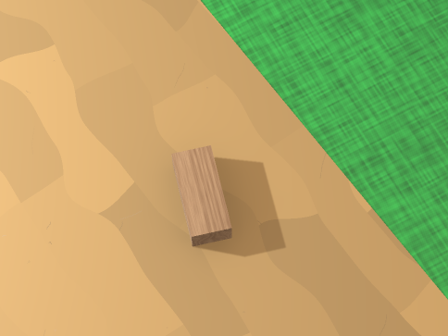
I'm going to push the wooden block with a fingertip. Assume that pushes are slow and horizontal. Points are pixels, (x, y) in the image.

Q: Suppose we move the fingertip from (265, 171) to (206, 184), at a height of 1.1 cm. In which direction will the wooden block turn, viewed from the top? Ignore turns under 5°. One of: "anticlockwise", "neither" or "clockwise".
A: anticlockwise
